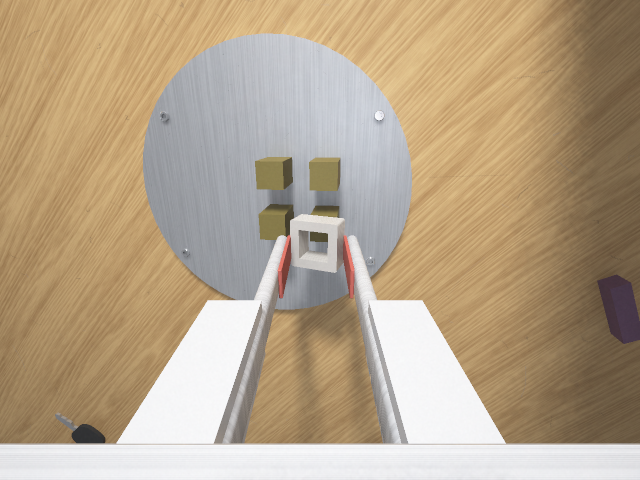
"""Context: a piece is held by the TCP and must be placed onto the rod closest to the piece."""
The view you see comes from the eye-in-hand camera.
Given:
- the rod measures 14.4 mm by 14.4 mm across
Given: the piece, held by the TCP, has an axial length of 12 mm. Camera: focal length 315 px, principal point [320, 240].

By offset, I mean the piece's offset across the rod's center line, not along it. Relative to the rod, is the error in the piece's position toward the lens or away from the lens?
Away from the lens
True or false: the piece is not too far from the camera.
False
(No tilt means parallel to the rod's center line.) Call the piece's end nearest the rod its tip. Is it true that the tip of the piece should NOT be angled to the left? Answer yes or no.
no
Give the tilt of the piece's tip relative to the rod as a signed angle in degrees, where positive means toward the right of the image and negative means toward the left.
+14°
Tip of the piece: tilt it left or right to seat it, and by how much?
Left by 14°
